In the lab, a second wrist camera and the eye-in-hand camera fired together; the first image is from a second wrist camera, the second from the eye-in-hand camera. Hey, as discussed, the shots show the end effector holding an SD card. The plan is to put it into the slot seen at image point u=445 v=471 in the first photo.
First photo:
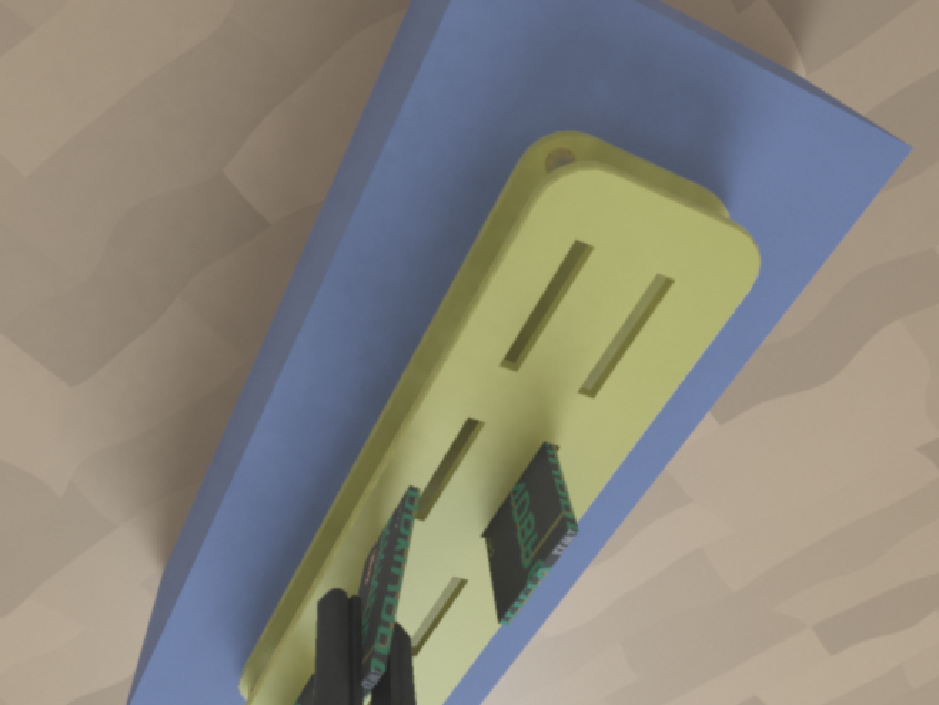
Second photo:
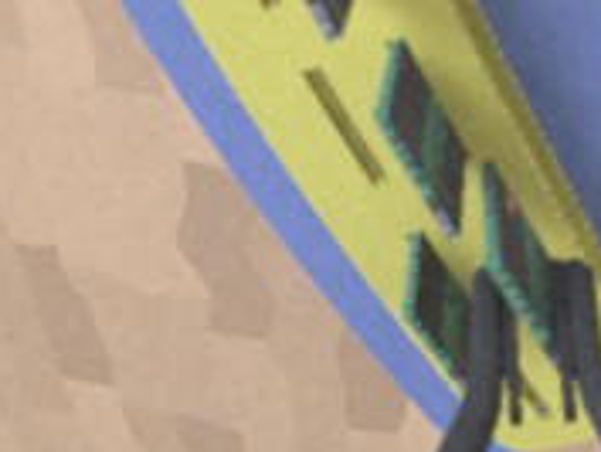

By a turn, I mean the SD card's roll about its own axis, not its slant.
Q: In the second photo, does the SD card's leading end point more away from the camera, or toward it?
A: Away
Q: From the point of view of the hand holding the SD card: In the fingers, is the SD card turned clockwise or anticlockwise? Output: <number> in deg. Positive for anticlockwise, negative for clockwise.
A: 25
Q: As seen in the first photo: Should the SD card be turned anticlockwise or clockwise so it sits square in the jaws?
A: Clockwise
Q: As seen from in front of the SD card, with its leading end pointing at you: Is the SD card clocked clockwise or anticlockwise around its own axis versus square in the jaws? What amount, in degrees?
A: 25° clockwise
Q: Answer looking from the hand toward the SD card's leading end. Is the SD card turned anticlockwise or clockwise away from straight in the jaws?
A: Anticlockwise
